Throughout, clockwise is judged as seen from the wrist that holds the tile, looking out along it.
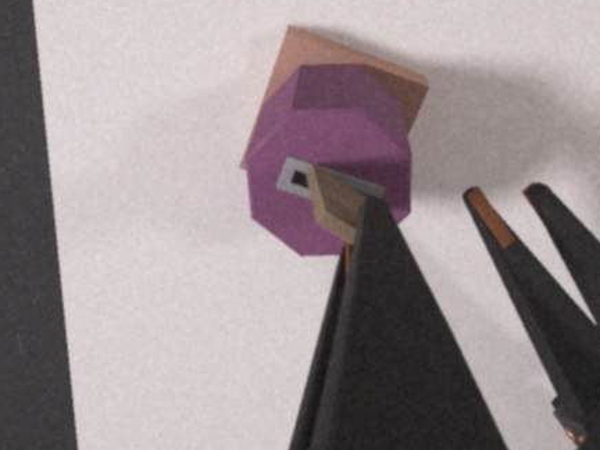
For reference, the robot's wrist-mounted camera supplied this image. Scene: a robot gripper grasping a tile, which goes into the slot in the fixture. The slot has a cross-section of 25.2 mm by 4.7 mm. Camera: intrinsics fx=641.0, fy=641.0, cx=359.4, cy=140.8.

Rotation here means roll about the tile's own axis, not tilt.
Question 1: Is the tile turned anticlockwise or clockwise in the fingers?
Clockwise
